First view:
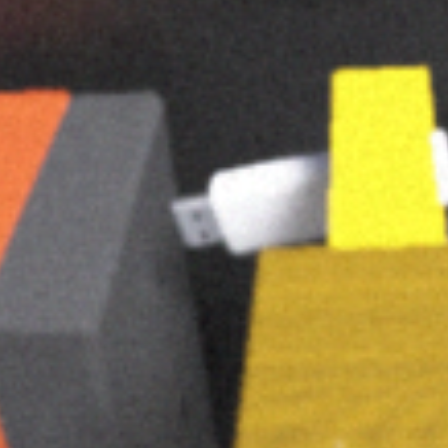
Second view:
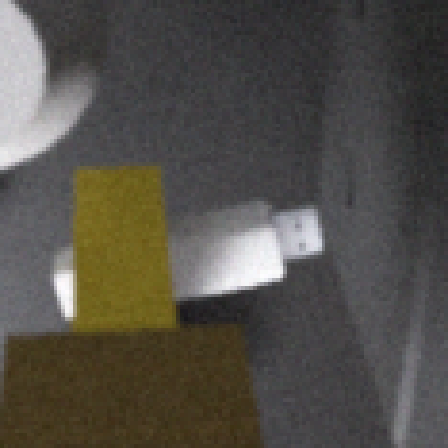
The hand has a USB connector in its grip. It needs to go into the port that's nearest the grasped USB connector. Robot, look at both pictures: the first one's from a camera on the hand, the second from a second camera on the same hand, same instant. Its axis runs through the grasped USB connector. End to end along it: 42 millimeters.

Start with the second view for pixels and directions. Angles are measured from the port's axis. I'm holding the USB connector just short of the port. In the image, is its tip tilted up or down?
Up

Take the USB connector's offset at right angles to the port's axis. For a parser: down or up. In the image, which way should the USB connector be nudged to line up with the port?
up

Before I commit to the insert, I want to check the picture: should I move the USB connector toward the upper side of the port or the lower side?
Move it toward the upper side in the picture.

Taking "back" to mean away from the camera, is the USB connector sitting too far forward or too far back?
too far back

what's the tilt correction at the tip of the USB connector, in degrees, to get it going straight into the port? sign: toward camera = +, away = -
-6.2°

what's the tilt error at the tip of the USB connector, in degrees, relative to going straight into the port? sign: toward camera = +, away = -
+6.2°

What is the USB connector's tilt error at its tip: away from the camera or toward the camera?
The tip is off by 6.2° toward the camera.
